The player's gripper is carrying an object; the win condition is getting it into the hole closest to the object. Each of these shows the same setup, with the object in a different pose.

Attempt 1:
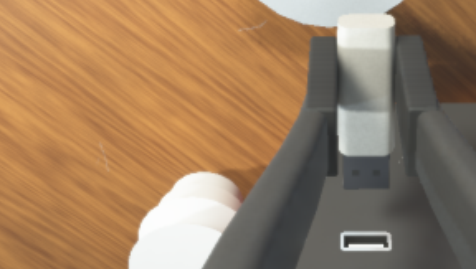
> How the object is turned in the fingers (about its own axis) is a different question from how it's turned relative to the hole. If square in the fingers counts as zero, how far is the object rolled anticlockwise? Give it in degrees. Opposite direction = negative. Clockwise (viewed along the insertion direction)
0
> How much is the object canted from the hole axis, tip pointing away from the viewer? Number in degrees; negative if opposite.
0
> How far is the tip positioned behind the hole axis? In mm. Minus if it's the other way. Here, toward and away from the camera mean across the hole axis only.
0.0
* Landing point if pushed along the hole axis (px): (365, 241)
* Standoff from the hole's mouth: 20.0 mm

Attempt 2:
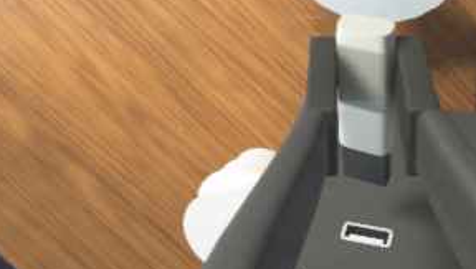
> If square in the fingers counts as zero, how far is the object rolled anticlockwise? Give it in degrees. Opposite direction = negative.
-22
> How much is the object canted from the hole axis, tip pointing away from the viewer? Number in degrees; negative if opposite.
5
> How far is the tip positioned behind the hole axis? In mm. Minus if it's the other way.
0.0
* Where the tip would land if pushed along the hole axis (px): (366, 234)
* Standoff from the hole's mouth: 20.5 mm

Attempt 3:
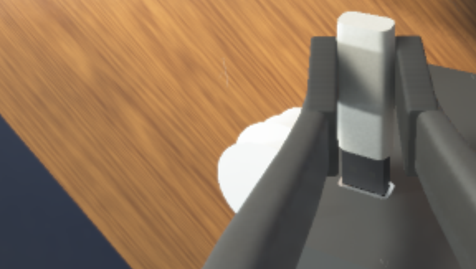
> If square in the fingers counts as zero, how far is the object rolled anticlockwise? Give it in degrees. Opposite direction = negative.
-24
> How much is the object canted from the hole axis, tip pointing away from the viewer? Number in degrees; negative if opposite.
0
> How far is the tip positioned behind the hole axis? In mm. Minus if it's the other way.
0.0
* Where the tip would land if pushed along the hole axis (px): (365, 184)
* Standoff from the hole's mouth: 0.2 mm

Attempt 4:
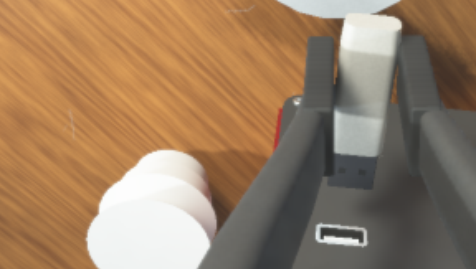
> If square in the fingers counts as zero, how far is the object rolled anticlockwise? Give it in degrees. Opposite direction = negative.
0
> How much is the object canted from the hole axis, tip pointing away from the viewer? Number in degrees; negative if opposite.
0
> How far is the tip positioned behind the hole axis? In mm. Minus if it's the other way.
0.1
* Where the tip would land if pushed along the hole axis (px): (341, 234)
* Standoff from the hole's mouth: 18.4 mm

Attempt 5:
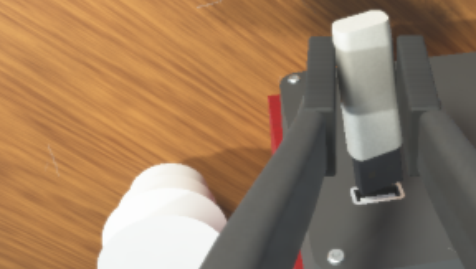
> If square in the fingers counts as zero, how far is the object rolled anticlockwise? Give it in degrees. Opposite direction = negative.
22
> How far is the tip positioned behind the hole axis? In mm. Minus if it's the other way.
-2.3
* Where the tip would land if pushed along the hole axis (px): (379, 199)
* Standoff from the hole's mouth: 5.3 mm

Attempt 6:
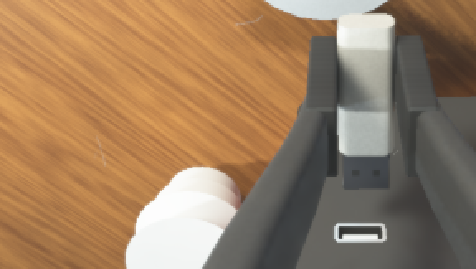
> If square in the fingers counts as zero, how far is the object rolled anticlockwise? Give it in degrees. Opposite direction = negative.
0
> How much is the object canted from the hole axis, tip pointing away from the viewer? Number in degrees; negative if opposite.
0
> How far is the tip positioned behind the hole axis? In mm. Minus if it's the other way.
-1.2
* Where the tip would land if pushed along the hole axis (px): (365, 236)
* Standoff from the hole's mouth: 18.1 mm

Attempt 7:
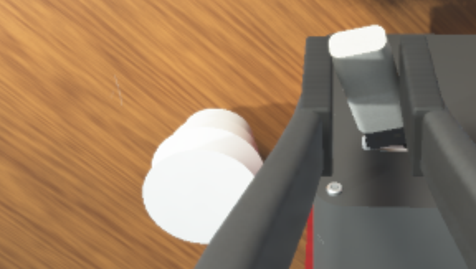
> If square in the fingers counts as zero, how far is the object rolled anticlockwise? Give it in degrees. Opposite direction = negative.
5
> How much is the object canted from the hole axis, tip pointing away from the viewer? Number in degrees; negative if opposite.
26
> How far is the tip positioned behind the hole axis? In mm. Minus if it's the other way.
-1.2
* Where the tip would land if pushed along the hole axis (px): (389, 146)
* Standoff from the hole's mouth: 2.4 mm

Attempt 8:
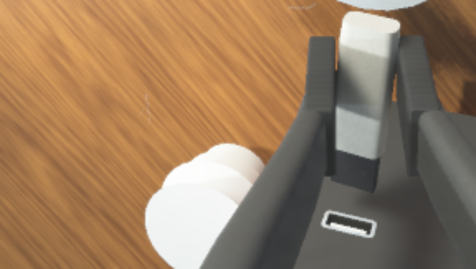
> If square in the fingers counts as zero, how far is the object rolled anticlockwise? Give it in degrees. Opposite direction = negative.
-18
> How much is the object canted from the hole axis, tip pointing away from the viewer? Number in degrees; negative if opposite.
3
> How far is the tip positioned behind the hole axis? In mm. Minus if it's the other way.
3.3
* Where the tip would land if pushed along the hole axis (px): (350, 215)
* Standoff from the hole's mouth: 11.1 mm
